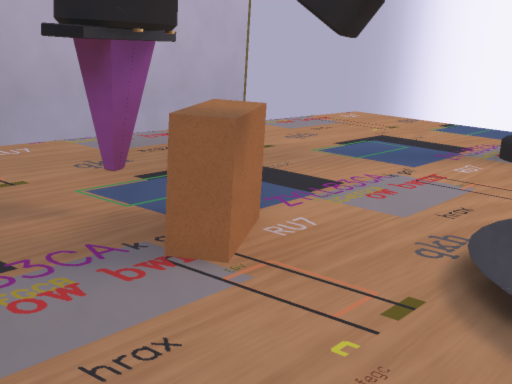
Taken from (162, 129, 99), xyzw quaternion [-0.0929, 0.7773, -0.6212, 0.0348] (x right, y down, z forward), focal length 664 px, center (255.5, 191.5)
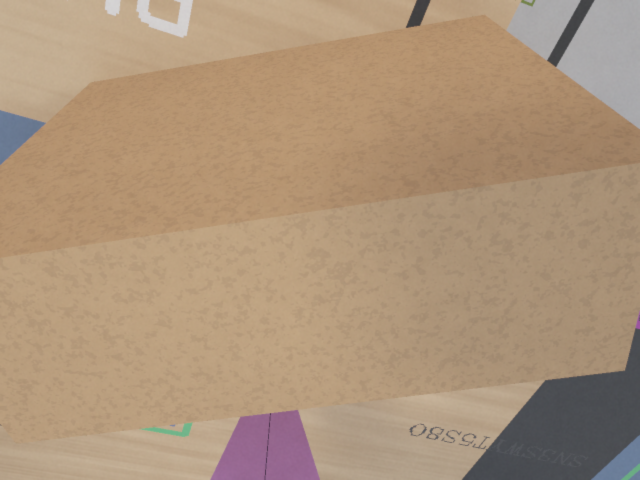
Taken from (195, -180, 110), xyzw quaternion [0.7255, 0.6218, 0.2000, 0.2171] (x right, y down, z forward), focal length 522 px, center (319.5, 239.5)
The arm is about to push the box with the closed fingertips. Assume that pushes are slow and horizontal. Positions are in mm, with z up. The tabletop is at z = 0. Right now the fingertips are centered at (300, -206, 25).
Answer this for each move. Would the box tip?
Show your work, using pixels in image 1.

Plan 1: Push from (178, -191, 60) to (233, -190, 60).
Center of mass: (220, 172)
Path: (341, 128) to (229, 119)
The push is 60 mm up, and the edge of the base is 15 mm past the center of mass.
Tipping takes table friction over about 0.2, and most tables have more.
Answer: Yes.
